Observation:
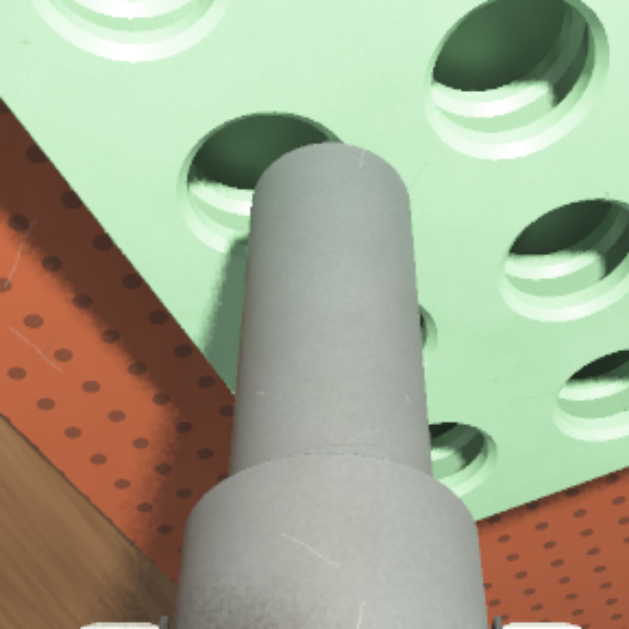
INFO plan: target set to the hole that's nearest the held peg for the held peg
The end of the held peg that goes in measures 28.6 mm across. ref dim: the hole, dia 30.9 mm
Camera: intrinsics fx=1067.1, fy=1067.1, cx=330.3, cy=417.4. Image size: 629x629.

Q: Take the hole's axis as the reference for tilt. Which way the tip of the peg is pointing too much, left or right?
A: It points too much to the right.

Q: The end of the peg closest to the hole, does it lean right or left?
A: It leans right.

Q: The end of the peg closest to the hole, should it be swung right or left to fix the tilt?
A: It should be swung left.

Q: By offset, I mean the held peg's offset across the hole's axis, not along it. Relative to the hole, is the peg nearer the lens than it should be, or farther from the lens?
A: Nearer

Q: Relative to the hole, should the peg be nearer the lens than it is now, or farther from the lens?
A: Farther

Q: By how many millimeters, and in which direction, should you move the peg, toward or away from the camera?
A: 5.2 mm away from the camera

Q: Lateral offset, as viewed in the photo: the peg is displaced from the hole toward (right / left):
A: Right

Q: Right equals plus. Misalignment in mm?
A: 11.0 mm

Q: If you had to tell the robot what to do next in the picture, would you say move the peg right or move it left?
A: I'd say move it left.

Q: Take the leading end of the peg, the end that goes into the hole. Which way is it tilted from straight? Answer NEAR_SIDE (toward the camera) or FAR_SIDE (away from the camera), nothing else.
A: FAR_SIDE

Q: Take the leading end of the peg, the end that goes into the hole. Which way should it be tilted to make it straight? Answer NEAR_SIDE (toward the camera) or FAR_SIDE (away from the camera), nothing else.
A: NEAR_SIDE

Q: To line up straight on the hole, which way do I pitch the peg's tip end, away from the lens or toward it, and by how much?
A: Toward the lens, 2.9°
